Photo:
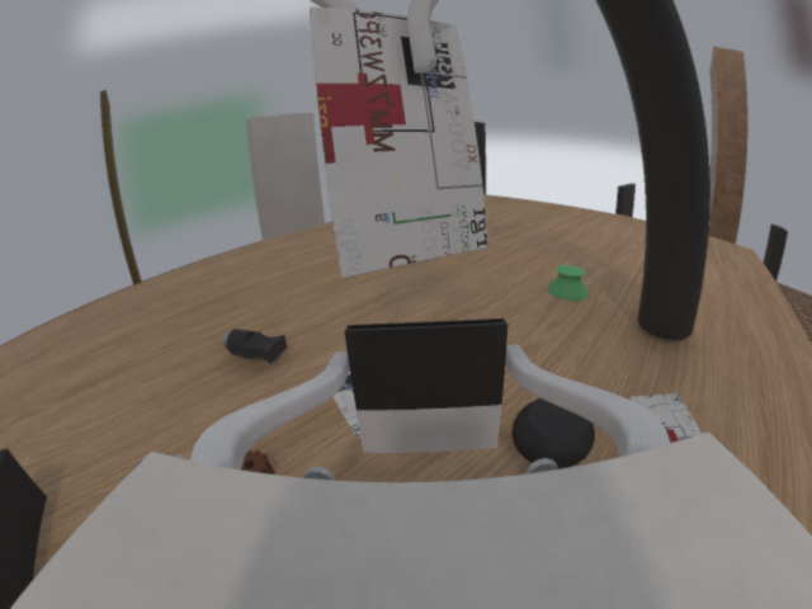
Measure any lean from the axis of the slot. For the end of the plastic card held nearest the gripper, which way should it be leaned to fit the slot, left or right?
right

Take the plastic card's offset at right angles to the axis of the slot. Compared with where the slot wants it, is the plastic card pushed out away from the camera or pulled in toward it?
Pulled in

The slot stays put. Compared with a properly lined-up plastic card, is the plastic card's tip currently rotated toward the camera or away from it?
The tip is rotated 2° toward the camera.

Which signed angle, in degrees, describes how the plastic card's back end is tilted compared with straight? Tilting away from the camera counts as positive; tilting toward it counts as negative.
+2°

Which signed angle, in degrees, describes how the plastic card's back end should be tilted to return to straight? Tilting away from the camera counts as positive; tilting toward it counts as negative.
-2°
